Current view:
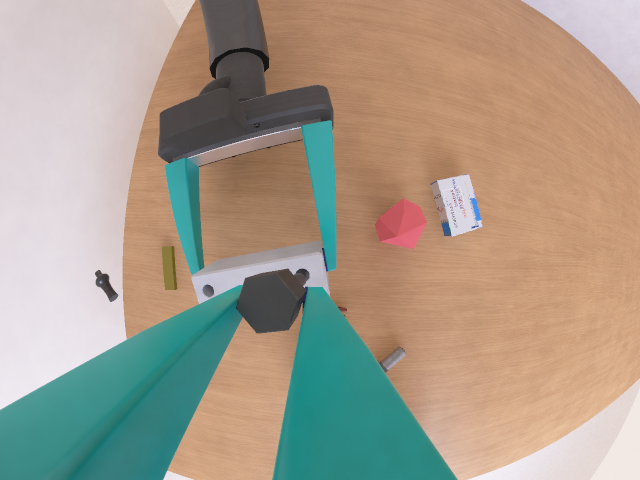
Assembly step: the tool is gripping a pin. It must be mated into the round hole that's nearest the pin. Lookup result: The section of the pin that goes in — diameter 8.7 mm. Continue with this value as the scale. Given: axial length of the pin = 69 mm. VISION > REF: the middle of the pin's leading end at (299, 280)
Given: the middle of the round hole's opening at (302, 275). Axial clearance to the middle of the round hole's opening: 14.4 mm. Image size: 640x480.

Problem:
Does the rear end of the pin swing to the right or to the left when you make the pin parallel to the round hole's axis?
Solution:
right

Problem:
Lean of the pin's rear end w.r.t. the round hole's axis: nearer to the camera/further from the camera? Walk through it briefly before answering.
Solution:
Leading end at (299, 280)
50 mm back along its center line: (279, 294)
If it were straight, that would be at (289, 317)
The difference has a component of 17.8 px nearer to the camera
At about 2.17 px/mm, that's 17.8 / 2.17 = 8.2 mm
Its rear end leans asin(8.2 / 50) = 9° that way, so its leading end points further from the camera
=> nearer

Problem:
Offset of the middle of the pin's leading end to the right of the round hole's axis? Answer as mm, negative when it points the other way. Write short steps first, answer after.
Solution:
Leading end at (299, 280), round hole at (302, 275)
Gap along the axis ≈ 14.4 mm
Pushed straight in, it lands at (300, 273)
Its miss has a component of 2.1 px to the left
Scale that way ≈ 1.52 px/mm
Offset = 2.1 / 1.52 = 1.4 mm
=> -1.4
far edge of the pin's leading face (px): (297, 287)
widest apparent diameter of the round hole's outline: 14 px
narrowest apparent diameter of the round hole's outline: 14 px
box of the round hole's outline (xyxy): [295, 268, 309, 282]
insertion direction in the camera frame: [0.00, -0.18, 0.98]
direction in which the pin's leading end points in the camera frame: [0.08, 0.02, 1.00]
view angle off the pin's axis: 12 degrees
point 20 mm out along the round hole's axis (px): (299, 285)
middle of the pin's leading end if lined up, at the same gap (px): (300, 282)
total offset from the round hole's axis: 1.9 mm
